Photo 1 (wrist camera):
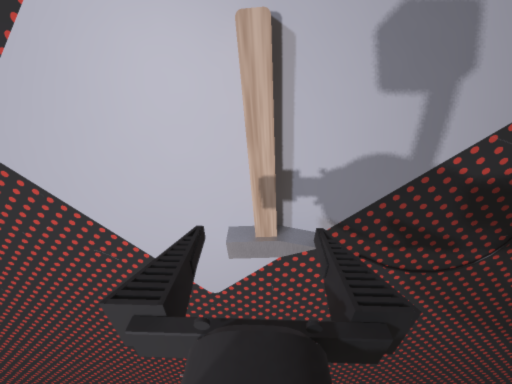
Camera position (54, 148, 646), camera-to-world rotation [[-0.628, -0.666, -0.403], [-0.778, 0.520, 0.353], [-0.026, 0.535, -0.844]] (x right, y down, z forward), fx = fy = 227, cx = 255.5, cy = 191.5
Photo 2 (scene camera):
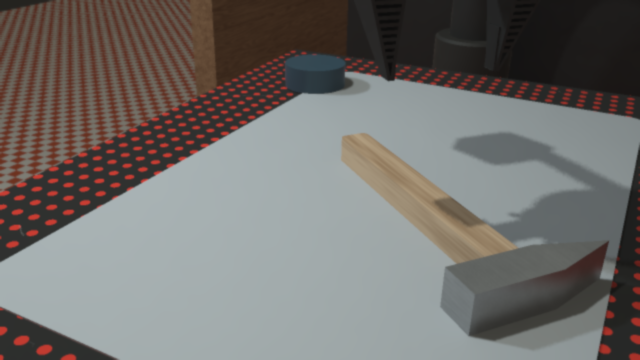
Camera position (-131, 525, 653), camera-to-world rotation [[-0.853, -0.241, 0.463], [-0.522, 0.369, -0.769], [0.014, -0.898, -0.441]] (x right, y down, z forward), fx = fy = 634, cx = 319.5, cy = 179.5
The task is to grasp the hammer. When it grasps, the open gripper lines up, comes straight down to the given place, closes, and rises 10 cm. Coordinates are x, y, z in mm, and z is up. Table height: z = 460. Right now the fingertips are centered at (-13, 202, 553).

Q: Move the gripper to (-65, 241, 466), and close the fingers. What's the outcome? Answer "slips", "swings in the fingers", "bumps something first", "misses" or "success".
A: success
